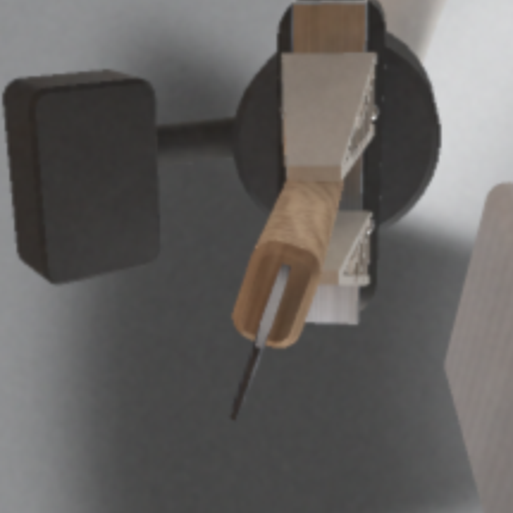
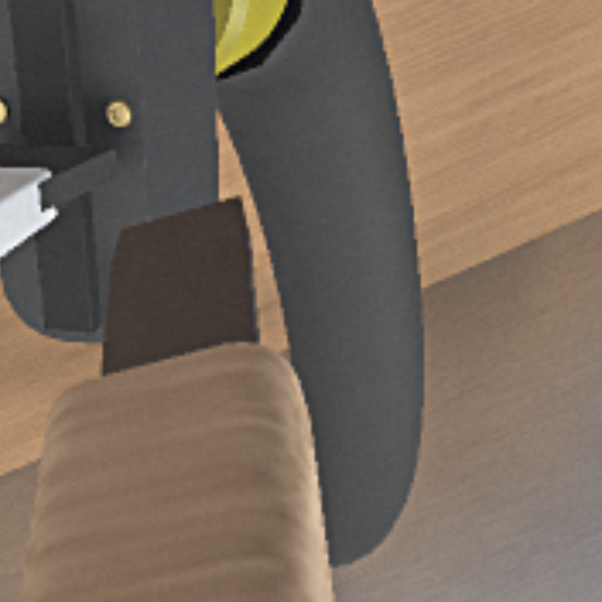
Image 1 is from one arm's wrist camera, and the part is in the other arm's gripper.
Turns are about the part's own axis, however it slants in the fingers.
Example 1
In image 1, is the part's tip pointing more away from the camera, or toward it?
toward
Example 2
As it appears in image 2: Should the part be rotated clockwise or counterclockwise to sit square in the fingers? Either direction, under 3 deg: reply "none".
clockwise
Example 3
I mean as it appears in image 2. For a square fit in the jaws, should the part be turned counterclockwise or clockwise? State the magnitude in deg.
18.3 deg clockwise
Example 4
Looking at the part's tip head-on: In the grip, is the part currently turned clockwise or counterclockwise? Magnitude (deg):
18.3 deg clockwise
